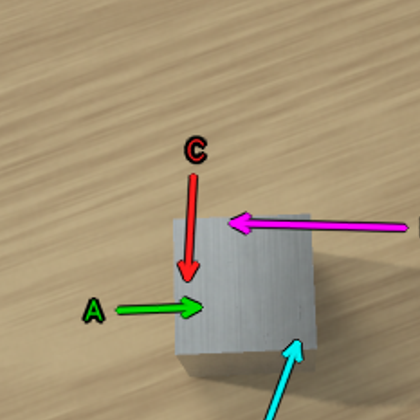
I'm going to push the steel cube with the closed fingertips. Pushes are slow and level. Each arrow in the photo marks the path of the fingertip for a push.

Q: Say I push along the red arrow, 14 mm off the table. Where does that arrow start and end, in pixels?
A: From (193, 176) to (187, 278)

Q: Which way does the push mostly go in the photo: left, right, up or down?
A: down

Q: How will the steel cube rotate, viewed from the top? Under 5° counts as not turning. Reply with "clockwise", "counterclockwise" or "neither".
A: counterclockwise
